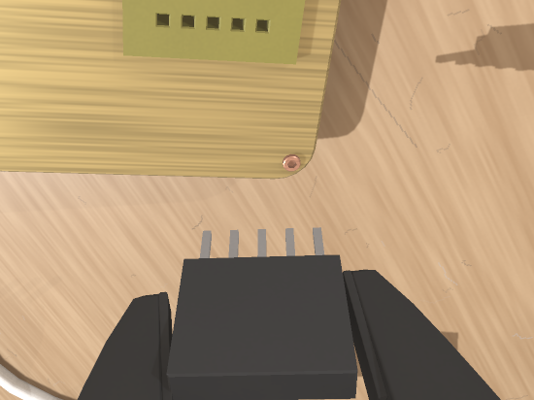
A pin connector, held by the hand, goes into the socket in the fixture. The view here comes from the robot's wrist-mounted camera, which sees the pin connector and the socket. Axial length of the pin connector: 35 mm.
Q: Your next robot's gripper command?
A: Tilt the pin connector's rear end 6 degrees right, pivoting on its tip. Twist it 8 degrees clockwise, as seen from its rear end. Shift the pin connector 3 mm left and 29 mm closer to the camera. Then push it straight in.
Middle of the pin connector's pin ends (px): [261, 232]
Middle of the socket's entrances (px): [213, 23]
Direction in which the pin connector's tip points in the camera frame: [0.01, -0.56, 0.83]
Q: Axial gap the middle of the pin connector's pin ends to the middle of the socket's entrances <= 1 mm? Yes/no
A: No
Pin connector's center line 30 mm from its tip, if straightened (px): [284, 359]
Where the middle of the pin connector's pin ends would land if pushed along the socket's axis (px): [246, 142]
